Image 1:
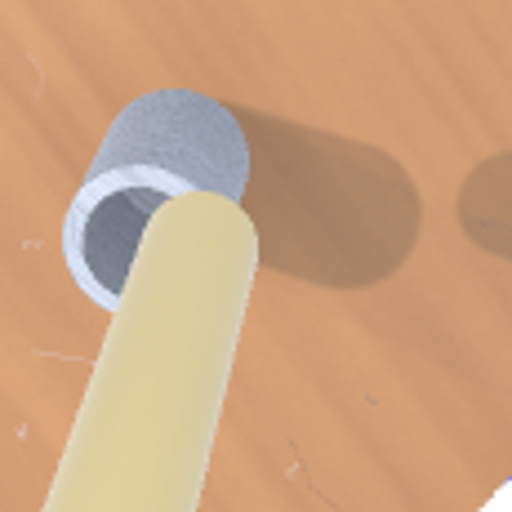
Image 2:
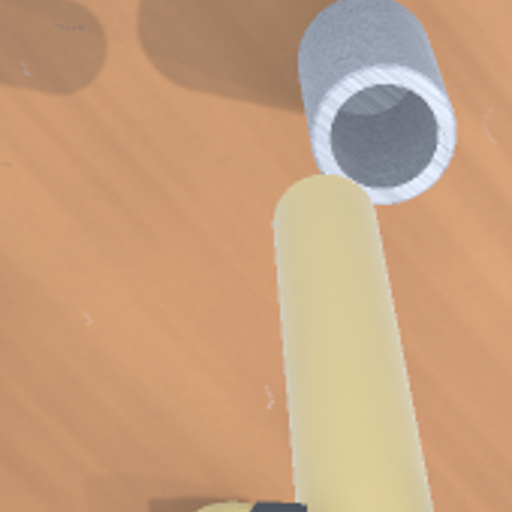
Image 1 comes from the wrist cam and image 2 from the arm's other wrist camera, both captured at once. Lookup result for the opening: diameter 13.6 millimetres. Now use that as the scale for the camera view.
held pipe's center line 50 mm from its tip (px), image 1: [141, 443]
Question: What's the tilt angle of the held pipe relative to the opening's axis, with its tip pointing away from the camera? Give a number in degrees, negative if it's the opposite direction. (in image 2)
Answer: 1
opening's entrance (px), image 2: [384, 137]
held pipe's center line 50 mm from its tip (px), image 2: [349, 405]
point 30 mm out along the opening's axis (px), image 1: [99, 343]
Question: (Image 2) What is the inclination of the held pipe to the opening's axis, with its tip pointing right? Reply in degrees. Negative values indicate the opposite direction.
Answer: 1
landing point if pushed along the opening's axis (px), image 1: [216, 202]
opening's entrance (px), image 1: [140, 244]
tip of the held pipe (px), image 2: [324, 223]
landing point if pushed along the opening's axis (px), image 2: [317, 180]
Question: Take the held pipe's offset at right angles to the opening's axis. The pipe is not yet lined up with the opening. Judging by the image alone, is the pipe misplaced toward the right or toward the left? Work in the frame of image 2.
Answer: Toward the left
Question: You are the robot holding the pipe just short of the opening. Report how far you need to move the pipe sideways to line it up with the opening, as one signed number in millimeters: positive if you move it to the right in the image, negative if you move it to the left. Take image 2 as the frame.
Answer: +9.3 mm
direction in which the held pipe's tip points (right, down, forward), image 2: [-0.06, -0.51, 0.86]
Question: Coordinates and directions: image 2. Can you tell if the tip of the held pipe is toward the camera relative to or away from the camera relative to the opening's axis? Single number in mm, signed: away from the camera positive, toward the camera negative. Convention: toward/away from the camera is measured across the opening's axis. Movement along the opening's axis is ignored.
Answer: 3.6
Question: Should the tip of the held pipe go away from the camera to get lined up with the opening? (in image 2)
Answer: no
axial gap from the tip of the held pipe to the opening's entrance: 14.5 mm
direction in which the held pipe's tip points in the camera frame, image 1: [0.17, -0.51, 0.85]
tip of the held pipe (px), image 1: [200, 247]
